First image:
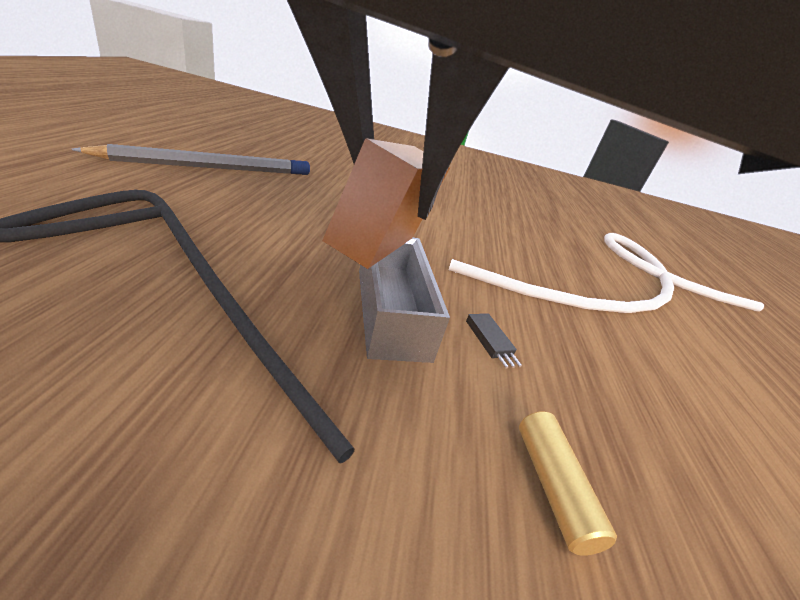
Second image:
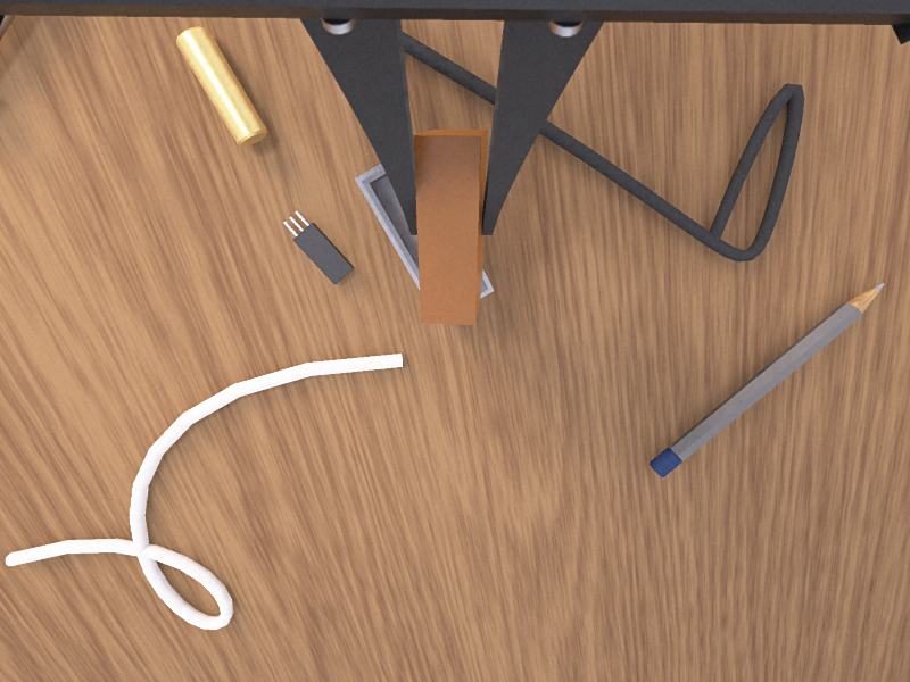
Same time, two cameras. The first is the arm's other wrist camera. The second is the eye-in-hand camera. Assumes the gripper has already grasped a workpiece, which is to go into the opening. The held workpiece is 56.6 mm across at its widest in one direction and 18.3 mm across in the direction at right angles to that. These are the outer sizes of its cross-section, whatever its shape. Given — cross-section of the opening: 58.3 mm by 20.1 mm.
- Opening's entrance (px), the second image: (428, 237)
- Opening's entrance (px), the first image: (402, 268)
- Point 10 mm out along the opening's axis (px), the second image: (428, 240)
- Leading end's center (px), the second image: (460, 213)
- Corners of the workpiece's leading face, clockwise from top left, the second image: (434, 129), (487, 129), (482, 286), (437, 284)
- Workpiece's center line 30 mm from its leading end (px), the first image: (408, 170)
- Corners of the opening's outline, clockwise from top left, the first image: (374, 235), (413, 240), (438, 310), (386, 305)
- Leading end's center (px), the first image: (374, 239)
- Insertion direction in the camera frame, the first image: [-0.21, 0.81, 0.55]
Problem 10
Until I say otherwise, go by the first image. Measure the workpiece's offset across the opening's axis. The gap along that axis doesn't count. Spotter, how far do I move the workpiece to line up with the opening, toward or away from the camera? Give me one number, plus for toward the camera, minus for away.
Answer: -6 mm
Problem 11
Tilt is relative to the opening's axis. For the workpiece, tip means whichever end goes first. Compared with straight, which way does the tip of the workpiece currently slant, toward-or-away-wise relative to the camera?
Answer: Toward the camera
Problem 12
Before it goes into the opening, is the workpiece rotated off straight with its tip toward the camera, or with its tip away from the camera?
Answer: It's rotated with its tip toward the camera.
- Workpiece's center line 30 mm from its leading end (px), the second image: (450, 234)
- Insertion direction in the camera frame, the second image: [-0.09, -0.32, 0.94]
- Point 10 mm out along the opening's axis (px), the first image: (407, 248)
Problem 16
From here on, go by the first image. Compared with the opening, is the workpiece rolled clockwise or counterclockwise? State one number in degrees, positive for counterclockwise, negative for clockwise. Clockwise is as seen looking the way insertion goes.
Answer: -29
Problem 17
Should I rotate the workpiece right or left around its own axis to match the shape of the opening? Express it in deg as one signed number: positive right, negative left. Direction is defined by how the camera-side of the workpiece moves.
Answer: 29
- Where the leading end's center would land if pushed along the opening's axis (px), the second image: (457, 212)
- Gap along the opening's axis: 13 mm
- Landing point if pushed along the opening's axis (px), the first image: (368, 267)
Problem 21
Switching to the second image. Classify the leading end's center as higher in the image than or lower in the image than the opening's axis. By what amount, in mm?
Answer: Higher, 10 mm
